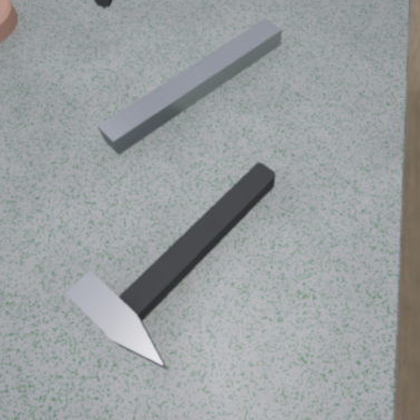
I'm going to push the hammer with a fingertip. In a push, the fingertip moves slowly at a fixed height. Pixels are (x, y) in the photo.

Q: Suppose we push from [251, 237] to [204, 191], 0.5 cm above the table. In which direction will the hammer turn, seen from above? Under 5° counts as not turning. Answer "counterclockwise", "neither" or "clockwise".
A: counterclockwise
